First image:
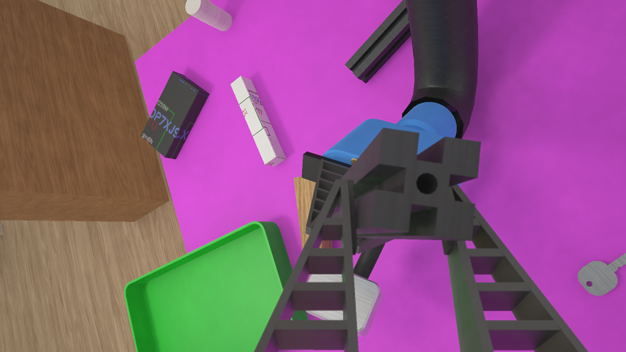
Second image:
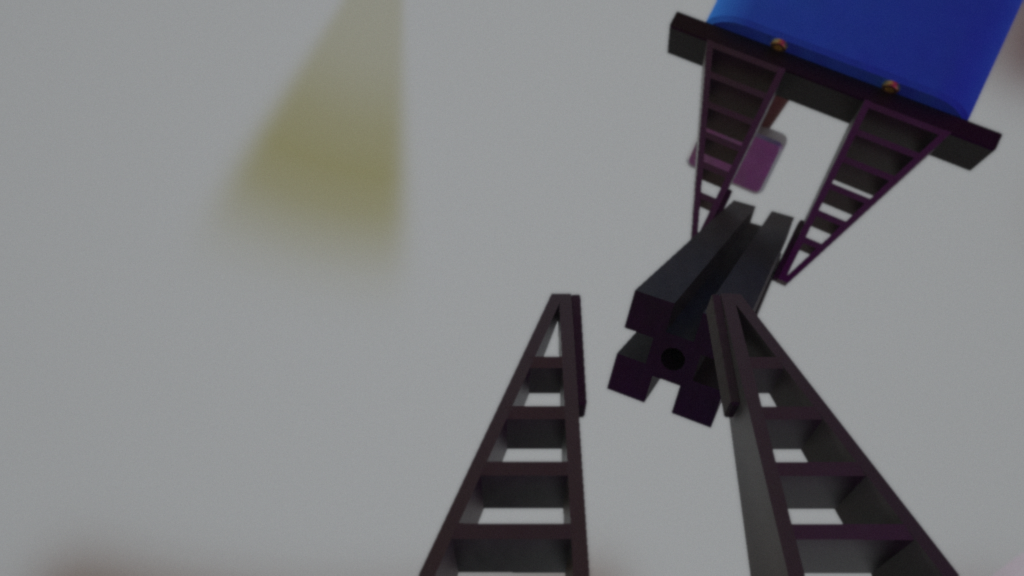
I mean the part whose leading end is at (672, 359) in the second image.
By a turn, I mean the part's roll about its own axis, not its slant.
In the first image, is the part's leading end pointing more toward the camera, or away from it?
Away
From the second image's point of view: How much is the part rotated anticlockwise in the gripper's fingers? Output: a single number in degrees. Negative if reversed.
8
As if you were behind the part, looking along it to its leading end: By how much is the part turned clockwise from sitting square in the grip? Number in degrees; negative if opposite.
8
